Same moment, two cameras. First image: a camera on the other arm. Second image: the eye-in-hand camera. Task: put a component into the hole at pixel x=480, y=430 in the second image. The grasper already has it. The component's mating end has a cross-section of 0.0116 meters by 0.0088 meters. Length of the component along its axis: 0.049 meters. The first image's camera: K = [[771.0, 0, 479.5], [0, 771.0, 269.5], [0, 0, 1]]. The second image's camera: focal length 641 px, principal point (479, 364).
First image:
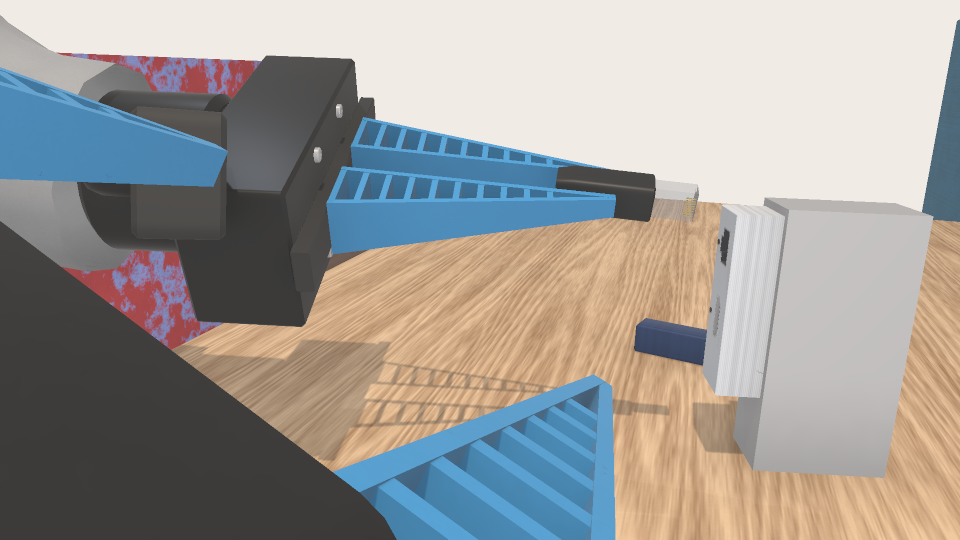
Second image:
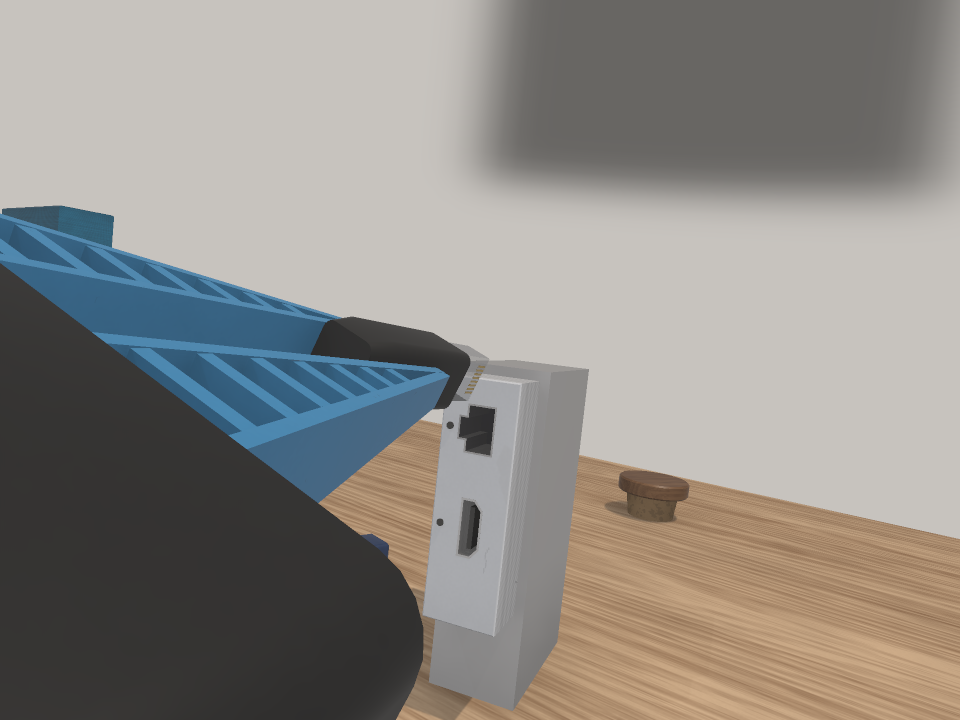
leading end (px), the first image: (695, 203)
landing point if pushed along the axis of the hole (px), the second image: (487, 372)
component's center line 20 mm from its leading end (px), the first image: (638, 196)

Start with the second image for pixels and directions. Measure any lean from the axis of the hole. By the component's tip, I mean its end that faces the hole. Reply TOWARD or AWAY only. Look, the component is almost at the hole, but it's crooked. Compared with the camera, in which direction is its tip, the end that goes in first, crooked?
TOWARD

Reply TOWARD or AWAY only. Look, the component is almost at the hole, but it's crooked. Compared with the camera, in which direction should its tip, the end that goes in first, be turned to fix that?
AWAY
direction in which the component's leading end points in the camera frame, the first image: [0.99, 0.13, -0.10]
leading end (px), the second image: (468, 373)

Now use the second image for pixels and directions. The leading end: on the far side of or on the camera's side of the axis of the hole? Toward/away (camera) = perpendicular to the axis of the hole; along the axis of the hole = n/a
camera's side

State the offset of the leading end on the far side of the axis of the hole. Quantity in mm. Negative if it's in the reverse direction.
-5

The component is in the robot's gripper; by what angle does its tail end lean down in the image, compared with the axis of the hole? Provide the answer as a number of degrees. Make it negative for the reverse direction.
-5
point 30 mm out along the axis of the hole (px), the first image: (640, 242)
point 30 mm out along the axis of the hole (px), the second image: (427, 445)
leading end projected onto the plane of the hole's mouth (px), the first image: (730, 204)
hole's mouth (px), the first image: (725, 246)

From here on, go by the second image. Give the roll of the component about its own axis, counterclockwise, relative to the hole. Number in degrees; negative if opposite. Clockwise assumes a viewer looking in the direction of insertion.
-22
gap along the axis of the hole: 12 mm

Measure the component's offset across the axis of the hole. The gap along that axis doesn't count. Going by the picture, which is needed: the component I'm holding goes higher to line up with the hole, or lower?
lower

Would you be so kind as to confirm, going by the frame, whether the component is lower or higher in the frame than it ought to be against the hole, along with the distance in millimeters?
Higher, 14 mm
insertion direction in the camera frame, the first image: [1.00, 0.05, -0.04]
